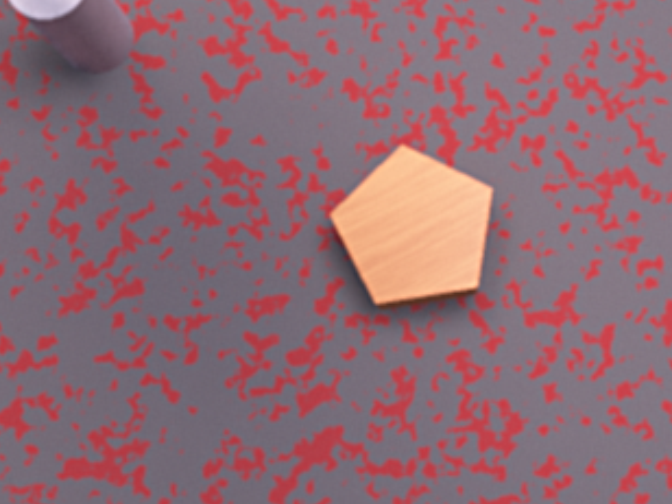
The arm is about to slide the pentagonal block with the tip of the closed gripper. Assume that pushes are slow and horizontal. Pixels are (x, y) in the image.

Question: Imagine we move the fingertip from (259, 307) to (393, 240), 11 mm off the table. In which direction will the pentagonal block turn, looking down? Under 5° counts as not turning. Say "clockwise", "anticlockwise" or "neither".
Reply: neither

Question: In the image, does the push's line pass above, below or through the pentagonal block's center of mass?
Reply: Through it

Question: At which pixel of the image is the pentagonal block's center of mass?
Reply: (416, 232)

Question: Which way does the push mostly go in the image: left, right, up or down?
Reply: right
